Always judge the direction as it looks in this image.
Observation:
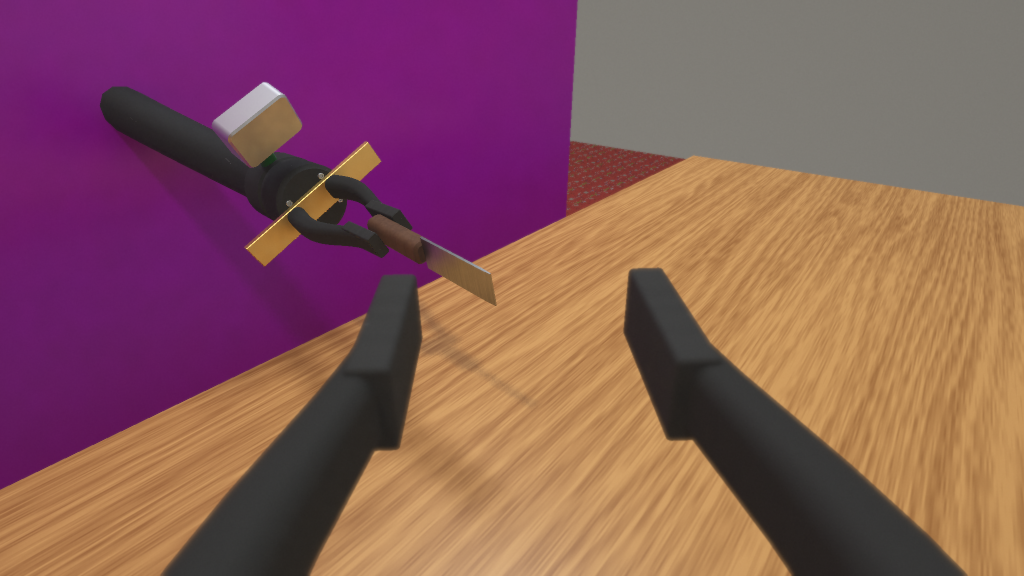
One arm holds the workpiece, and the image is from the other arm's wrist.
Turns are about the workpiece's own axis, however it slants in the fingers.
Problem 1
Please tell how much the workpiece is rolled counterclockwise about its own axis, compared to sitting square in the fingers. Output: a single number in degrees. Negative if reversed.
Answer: -16
